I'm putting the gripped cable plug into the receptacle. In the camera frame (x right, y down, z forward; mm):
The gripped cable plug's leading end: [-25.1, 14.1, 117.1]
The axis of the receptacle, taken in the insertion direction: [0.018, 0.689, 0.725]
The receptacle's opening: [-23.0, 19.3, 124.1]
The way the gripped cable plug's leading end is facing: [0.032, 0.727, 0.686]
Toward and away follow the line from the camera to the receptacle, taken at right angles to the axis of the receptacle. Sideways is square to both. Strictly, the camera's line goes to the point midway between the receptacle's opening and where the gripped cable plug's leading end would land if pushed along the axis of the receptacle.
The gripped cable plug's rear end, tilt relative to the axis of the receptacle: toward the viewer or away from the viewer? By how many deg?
3.2 deg away
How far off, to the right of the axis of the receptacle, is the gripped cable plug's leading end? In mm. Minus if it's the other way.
-2
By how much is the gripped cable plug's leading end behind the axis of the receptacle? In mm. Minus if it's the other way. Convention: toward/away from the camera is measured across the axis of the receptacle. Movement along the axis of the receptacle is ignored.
0
